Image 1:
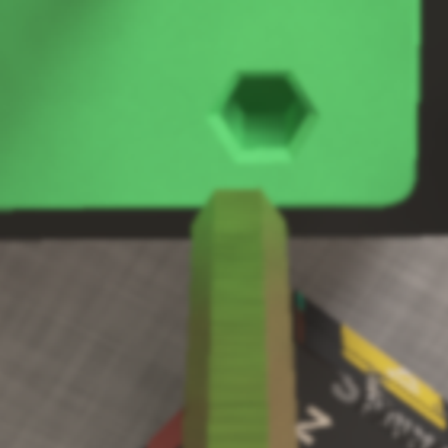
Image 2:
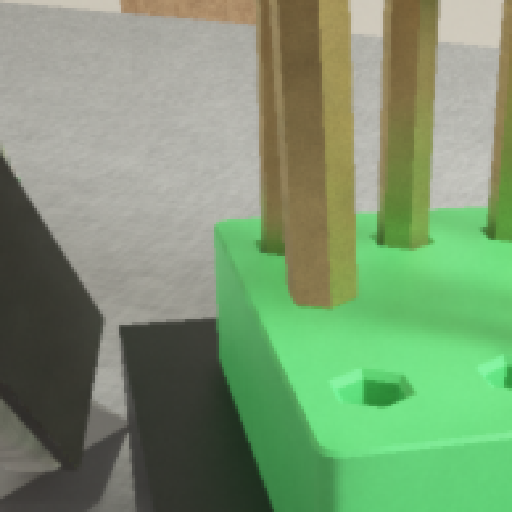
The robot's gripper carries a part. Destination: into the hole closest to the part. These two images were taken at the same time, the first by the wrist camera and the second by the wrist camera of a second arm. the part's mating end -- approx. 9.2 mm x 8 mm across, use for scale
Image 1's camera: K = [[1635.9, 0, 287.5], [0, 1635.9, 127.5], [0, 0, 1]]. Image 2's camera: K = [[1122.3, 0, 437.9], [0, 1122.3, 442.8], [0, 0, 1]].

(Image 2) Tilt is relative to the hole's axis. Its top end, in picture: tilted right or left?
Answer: left

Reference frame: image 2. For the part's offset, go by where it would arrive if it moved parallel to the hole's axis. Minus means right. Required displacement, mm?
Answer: -7 mm

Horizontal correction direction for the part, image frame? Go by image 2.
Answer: right

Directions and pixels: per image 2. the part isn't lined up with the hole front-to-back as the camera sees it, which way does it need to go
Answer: forward, toward the camera

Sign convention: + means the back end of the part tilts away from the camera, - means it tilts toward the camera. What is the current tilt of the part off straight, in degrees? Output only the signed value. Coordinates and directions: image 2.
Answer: -1.8

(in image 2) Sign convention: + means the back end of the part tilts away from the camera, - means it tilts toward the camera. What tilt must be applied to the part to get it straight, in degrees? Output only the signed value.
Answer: +1.8

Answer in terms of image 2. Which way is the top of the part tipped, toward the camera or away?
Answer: toward
